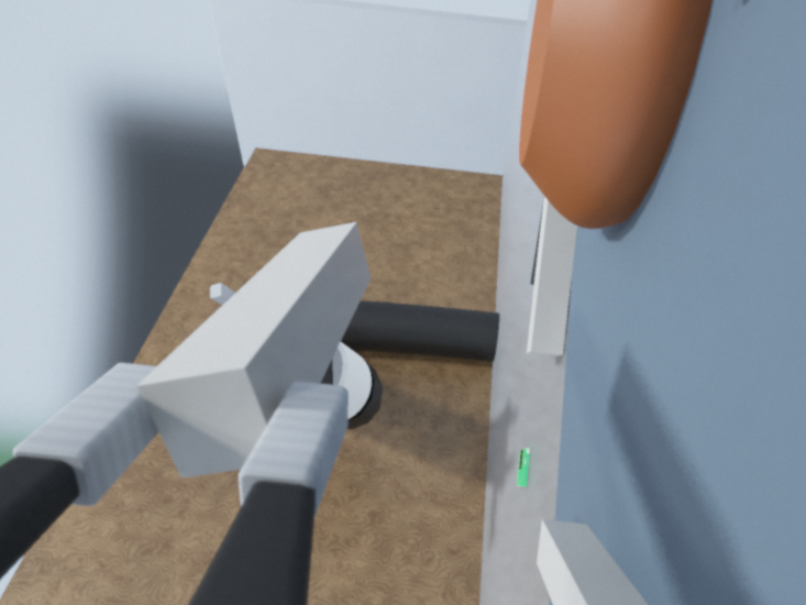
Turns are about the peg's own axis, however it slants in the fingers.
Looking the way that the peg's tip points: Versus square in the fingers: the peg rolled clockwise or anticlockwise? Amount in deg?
17° anticlockwise
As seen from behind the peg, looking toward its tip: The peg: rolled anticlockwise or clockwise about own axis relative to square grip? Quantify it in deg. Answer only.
17° anticlockwise
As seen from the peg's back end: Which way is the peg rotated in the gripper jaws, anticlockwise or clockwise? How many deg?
17° anticlockwise
